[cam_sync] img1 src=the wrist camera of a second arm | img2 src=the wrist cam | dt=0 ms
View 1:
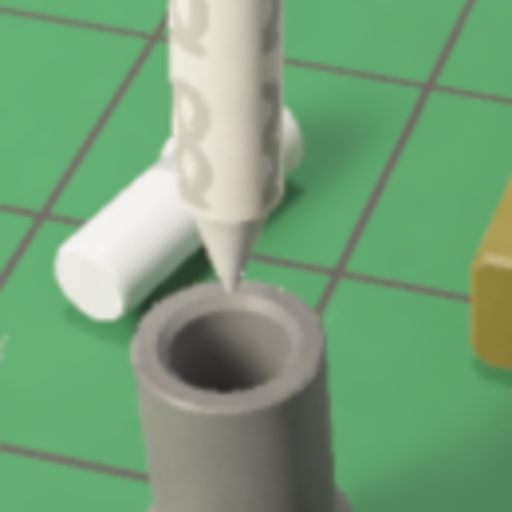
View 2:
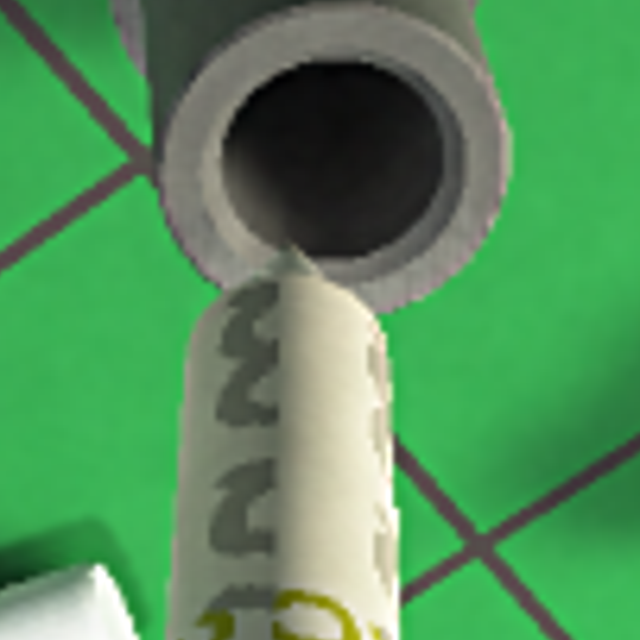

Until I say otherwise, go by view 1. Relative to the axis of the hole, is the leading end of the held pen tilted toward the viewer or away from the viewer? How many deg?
toward, 3°
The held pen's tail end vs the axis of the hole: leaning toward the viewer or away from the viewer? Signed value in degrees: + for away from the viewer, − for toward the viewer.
3
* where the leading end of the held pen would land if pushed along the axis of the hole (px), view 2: (284, 224)
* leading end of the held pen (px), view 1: (231, 289)
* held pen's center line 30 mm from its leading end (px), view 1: (227, 42)
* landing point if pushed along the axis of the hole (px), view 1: (233, 313)
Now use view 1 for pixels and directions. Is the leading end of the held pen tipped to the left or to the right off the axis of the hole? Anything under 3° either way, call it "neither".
left
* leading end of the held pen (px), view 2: (288, 251)
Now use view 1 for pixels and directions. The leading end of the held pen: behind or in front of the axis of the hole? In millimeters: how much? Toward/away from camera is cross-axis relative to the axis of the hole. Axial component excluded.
behind, 4.3 mm
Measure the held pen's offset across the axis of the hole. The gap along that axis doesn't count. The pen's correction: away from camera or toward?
Toward the camera.
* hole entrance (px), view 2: (334, 170)
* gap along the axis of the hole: 3.4 mm
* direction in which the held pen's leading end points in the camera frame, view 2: [0.00, -0.53, 0.85]
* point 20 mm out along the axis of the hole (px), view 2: (367, 338)
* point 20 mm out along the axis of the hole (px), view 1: (212, 192)
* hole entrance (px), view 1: (228, 342)
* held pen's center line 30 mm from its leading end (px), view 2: (284, 537)
